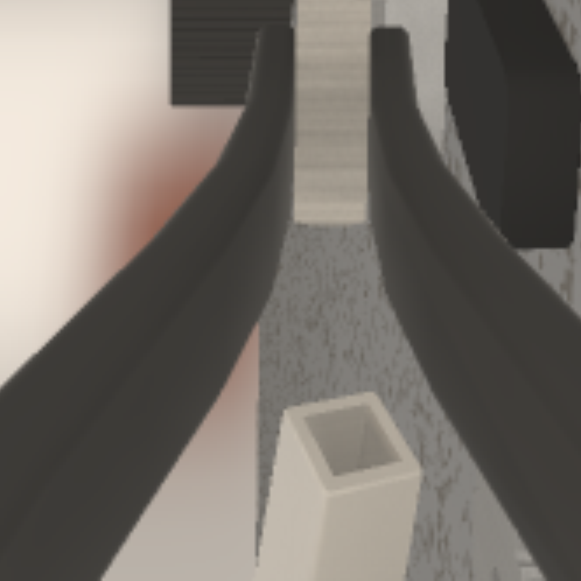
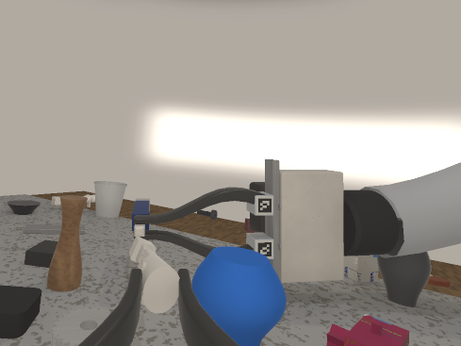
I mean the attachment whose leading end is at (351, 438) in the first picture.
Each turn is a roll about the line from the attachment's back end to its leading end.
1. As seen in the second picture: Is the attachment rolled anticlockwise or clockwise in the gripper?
Clockwise
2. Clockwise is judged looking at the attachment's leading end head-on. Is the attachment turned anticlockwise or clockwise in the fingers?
Anticlockwise
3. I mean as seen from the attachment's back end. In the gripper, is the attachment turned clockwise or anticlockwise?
Clockwise
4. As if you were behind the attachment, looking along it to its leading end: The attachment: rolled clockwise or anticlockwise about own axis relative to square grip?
Clockwise
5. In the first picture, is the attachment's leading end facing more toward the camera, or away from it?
Toward
